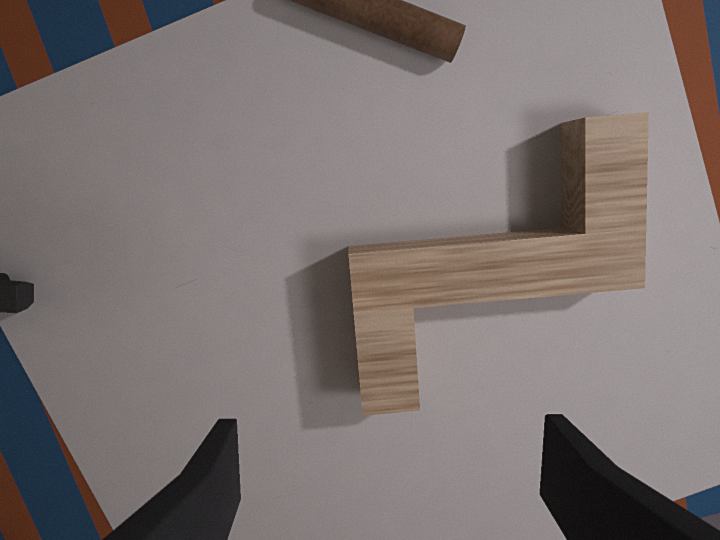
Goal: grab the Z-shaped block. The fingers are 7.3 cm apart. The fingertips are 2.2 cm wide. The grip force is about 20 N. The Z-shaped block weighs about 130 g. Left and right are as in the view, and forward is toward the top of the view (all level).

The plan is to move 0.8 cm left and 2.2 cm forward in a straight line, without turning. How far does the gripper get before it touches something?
All the way
